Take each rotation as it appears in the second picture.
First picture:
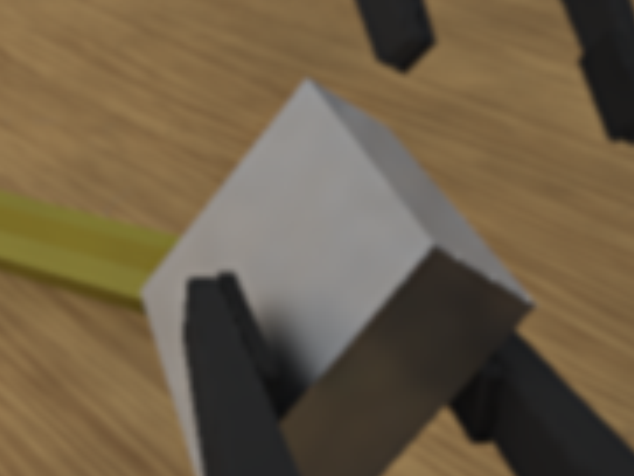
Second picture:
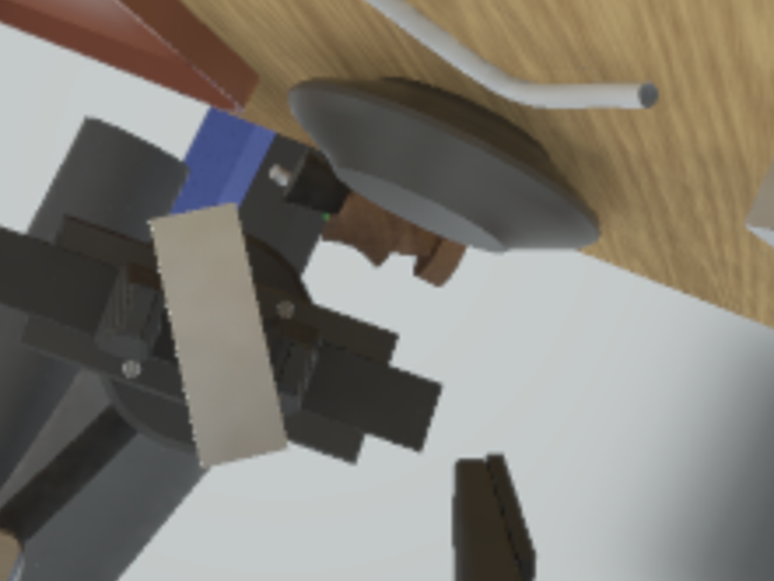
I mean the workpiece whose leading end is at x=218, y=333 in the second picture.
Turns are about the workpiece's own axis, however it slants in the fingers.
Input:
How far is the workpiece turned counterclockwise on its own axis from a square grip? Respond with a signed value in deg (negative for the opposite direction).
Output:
+32
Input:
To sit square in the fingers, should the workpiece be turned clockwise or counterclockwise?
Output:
Clockwise
